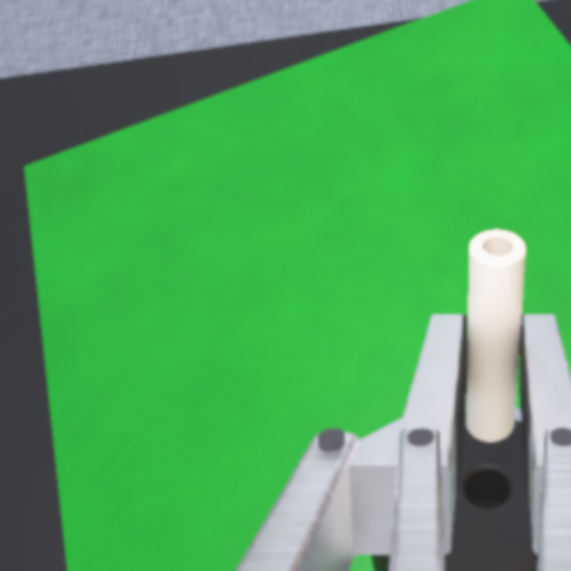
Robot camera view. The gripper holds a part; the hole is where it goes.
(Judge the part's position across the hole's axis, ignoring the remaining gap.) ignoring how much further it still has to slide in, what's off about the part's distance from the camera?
it's too close
